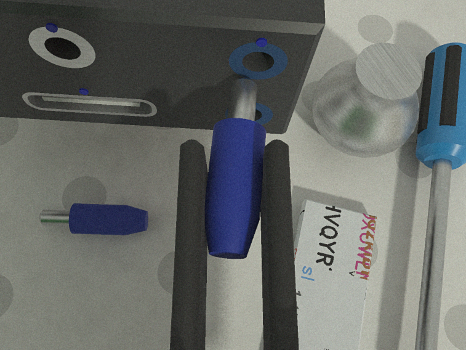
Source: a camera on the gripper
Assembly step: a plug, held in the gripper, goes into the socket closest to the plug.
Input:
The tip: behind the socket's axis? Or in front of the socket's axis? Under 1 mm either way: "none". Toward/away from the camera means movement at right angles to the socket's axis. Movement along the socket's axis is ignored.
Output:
behind

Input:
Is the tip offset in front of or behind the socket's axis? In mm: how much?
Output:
behind, 5.2 mm

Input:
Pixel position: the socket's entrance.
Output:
(258, 61)

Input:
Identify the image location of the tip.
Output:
(244, 82)

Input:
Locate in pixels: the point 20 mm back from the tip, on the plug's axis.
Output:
(235, 173)

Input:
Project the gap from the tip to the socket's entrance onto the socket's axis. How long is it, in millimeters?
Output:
1.4 mm

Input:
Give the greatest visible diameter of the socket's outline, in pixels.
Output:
32 px

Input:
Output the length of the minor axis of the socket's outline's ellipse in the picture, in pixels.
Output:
20 px

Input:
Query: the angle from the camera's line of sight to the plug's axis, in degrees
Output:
56.9 degrees

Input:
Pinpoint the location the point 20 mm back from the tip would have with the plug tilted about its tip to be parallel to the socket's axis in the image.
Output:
(241, 172)

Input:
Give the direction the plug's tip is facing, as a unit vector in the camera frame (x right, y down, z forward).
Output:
[0.09, -0.94, 0.32]

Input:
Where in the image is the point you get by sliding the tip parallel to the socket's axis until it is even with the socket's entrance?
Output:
(244, 77)

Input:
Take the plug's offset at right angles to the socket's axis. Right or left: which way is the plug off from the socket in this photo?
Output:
It's off to the left.

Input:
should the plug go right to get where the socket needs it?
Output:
yes

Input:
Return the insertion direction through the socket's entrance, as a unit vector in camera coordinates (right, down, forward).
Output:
[0.04, -0.94, 0.34]

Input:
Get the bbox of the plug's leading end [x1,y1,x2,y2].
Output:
[235, 77, 253, 88]

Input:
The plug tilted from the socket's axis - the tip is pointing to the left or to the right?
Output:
right

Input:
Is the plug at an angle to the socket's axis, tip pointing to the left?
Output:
no
